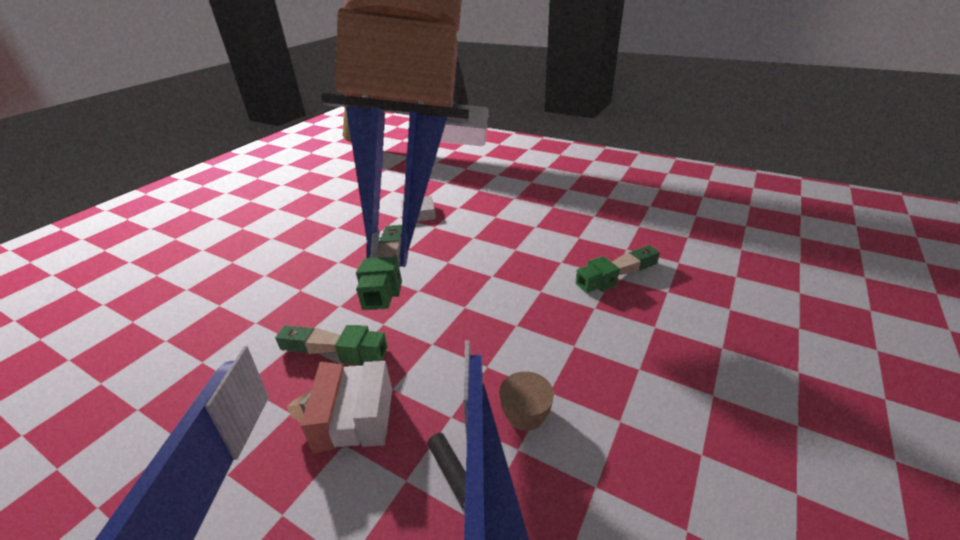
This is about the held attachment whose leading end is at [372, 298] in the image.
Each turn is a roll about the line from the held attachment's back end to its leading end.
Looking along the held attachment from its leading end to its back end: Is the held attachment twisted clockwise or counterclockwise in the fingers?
counterclockwise

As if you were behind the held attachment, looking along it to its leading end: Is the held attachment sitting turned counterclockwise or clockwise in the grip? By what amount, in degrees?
11 degrees clockwise

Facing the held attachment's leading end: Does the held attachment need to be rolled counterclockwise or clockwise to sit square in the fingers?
clockwise
